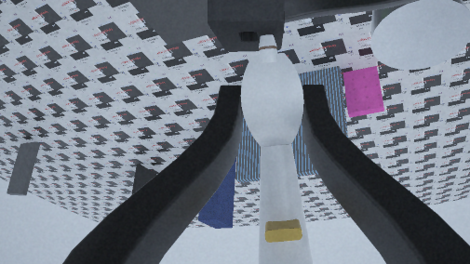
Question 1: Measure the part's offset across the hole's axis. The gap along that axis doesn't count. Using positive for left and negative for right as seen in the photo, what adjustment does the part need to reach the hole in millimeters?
+6 mm
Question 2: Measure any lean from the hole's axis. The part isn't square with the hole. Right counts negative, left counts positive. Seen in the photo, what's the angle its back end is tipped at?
-4°
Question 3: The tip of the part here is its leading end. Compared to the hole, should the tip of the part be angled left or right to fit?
Right.
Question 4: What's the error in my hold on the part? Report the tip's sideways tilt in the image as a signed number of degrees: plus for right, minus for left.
-4°
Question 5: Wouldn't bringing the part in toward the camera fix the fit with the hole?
No
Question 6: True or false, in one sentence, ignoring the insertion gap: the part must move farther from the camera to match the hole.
True, it must move farther from the camera.
